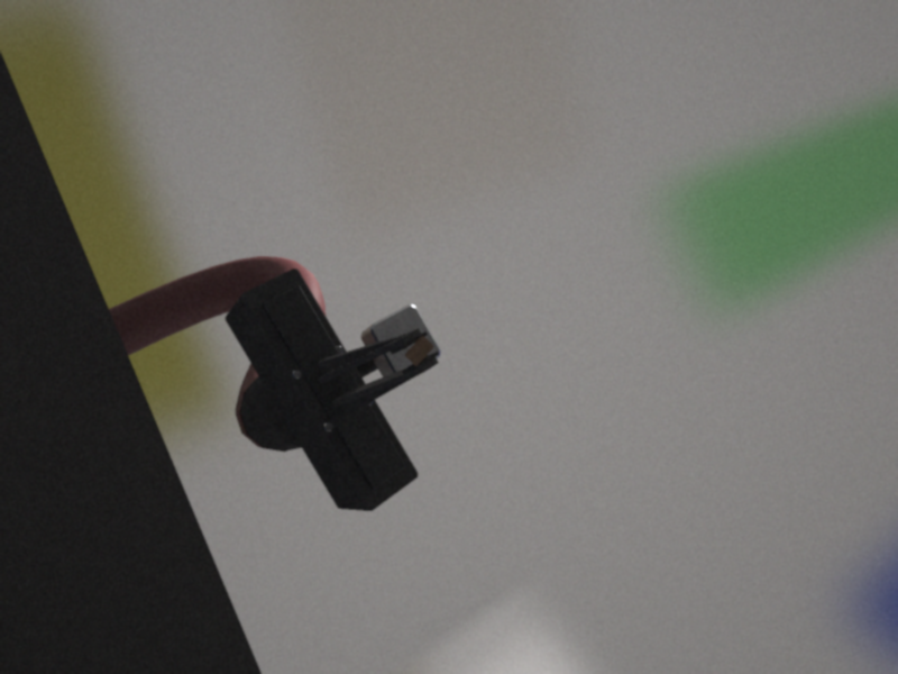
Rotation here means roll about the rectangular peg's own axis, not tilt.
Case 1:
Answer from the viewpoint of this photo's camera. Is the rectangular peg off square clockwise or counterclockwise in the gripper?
Counterclockwise
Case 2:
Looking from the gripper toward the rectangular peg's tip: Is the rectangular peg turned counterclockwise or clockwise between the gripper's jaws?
Clockwise
